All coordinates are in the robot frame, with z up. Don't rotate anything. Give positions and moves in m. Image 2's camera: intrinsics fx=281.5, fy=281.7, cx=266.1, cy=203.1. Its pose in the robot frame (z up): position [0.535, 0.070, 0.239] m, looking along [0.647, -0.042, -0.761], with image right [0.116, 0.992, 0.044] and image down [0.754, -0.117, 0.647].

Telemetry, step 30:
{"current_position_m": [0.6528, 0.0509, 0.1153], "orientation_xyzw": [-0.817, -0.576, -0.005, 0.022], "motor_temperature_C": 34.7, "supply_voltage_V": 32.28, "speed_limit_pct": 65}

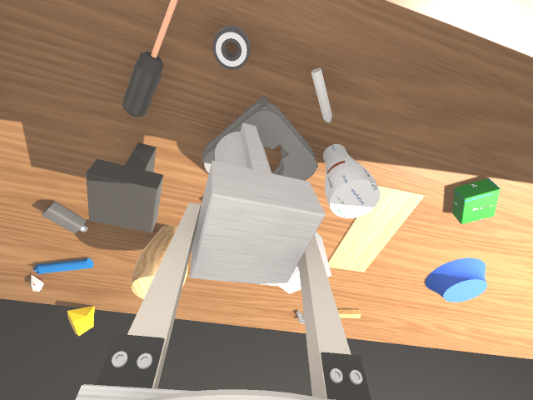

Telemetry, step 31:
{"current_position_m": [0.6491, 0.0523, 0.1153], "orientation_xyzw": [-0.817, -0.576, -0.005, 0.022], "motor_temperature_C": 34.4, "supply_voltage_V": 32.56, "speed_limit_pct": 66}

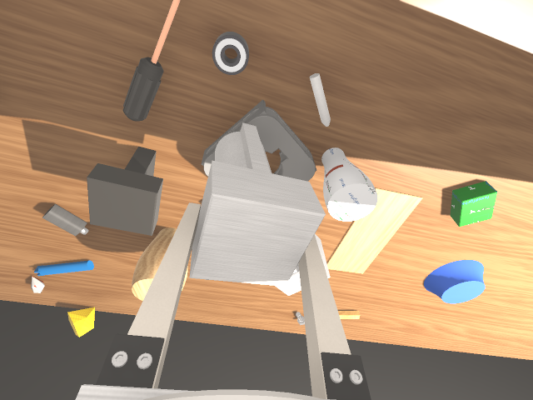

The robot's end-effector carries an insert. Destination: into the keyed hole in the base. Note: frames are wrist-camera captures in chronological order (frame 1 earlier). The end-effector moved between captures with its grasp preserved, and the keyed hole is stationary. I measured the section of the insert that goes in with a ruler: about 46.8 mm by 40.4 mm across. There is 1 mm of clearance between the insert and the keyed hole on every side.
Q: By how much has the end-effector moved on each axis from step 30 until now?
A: [-0.0037, 0.0014, 0.0000]
